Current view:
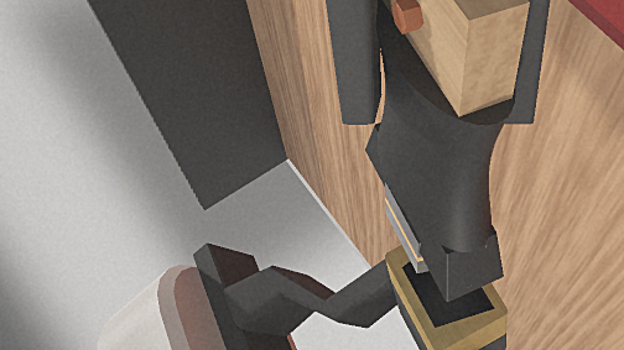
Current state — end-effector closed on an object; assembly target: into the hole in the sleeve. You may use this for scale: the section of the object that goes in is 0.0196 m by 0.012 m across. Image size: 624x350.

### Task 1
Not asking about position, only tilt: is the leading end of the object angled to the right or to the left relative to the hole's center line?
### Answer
left

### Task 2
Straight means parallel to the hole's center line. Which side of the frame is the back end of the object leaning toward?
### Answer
Right

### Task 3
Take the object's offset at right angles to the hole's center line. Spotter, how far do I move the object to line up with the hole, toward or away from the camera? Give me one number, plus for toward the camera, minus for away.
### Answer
+5.4 mm

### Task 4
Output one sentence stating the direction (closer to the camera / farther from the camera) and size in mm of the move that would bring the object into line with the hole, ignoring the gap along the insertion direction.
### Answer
Move it 5.4 mm closer to the camera.

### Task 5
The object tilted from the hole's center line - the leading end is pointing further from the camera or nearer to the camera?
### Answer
nearer

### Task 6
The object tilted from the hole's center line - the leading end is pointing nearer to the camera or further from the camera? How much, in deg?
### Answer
nearer, 2°

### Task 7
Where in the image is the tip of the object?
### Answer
[428, 235]

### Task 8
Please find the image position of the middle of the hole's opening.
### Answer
[444, 282]

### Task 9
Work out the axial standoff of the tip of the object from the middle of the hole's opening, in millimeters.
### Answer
11.2 mm

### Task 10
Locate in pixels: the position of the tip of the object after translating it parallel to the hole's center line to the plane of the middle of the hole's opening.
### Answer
[432, 260]

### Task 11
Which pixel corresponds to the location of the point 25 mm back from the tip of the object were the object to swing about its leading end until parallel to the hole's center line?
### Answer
[417, 168]

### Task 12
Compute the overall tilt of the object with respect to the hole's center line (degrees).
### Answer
7°
